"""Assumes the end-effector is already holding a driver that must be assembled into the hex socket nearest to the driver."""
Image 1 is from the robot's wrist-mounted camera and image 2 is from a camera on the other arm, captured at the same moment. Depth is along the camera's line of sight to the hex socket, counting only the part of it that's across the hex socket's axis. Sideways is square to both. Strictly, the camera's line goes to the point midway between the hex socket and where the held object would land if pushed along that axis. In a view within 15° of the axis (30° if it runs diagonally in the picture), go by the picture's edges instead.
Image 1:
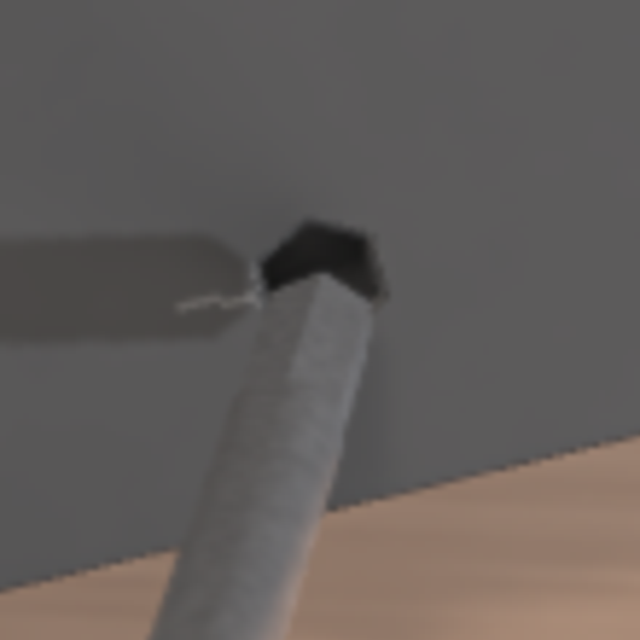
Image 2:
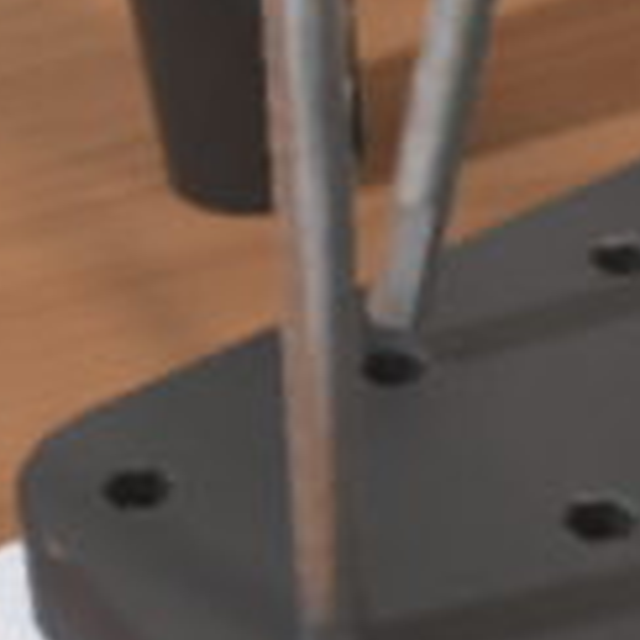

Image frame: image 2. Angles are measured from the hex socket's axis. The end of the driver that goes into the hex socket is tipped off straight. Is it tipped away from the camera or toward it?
toward

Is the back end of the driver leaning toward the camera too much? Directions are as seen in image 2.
No

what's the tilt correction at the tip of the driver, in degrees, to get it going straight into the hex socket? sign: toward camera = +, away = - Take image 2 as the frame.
-10°

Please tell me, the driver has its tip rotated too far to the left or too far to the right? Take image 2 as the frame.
Too far to the left.

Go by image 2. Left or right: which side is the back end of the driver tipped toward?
Right

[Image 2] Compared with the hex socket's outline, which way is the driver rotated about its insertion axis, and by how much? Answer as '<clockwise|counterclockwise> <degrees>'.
clockwise 16

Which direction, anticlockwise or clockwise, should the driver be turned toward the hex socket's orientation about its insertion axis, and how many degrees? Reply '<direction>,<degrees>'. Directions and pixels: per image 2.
anticlockwise,16
